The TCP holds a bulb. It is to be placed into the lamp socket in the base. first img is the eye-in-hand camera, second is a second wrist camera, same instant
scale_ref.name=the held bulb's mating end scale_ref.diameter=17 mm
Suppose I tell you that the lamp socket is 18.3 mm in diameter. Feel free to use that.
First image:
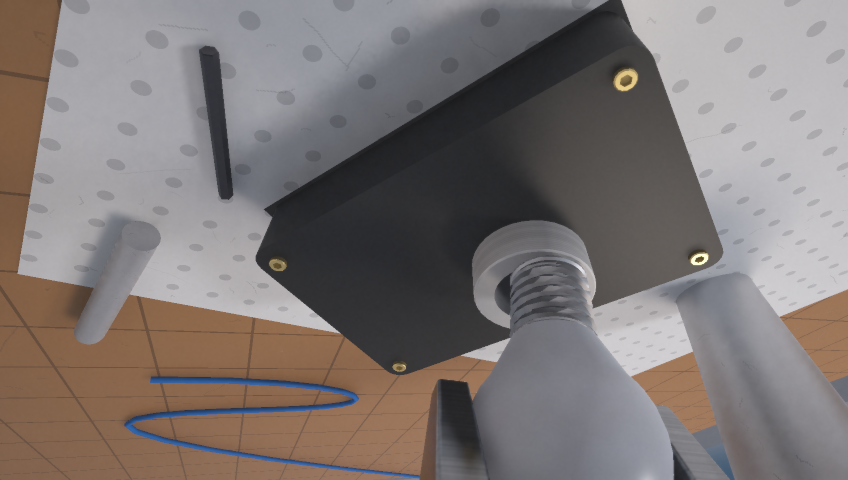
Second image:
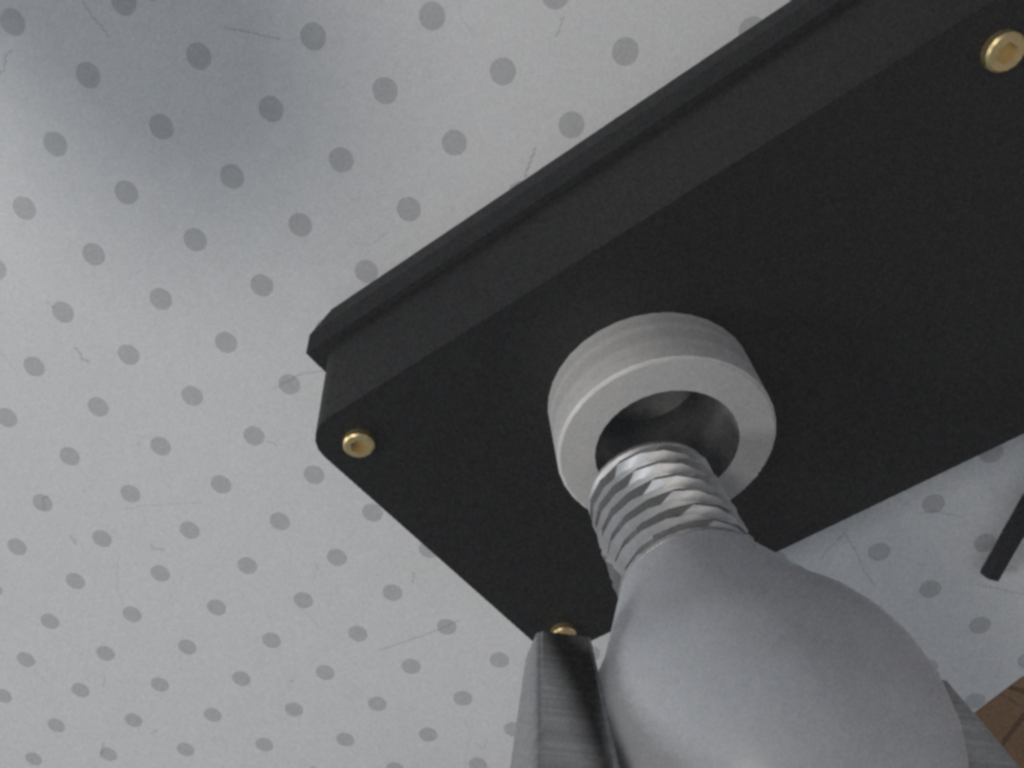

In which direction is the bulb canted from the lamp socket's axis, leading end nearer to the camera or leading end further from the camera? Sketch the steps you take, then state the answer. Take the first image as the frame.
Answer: If it were straight, the bulb would be seen about 47° from end-on
It's seen about 50° from end-on
Its tail end leans 50 - 47 = 3° further from the camera, so its leading end points nearer to the camera
Answer: nearer

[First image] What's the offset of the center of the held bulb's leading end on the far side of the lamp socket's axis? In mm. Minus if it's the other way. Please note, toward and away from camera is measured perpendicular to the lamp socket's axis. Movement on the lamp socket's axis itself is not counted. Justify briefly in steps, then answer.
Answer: The first image: leading end at [547, 279], lamp socket at [534, 294]
The second image: leading end at [648, 490], lamp socket at [667, 448]
Let g be the gap along the axis, d the offset away from the first image's camera, and s the offset to the right in the first image
s ≈ 3.6 mm
In the first image it looks -2.8 mm out along the axis: 0.75 g + 0.66 d - 0.01 s = -2.8
In the second image it looks 4.3 mm out along the axis: 0.68 g - 0.73 d - 0.05 s = 4.3
Solving: g = 0.9 mm, d = -5.3 mm
Answer: -5.3

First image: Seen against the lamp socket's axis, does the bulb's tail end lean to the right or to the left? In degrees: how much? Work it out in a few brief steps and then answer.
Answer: Leading end at [547, 279]
30 mm back along its center line: [558, 408]
If it were straight, that would be at [574, 404]
The difference has a component of 16.6 px to the left
At about 5.86 px/mm, that's 16.6 / 5.86 = 2.8 mm
Its tail end leans asin(2.8 / 30) = 5° that way, so its leading end points to the right
Answer: 5 degrees left

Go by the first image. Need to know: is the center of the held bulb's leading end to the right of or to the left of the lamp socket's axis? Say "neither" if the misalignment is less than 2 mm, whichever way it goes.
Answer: right

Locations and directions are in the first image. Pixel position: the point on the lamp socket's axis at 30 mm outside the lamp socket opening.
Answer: [556, 416]

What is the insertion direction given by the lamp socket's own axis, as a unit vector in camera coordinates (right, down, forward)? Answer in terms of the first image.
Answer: [0.04, -0.66, 0.75]

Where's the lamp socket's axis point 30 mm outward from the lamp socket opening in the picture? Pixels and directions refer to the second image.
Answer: [737, 650]

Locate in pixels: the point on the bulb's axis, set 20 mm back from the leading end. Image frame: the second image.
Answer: [702, 607]

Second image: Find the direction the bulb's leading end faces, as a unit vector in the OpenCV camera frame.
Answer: [-0.16, -0.53, 0.83]

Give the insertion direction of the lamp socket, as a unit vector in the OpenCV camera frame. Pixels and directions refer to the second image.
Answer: [-0.08, -0.59, 0.80]

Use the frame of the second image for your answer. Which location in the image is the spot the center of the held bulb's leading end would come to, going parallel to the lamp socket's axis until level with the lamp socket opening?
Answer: [647, 485]

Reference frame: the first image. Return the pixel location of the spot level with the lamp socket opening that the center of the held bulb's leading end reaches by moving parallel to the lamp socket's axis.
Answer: [547, 276]
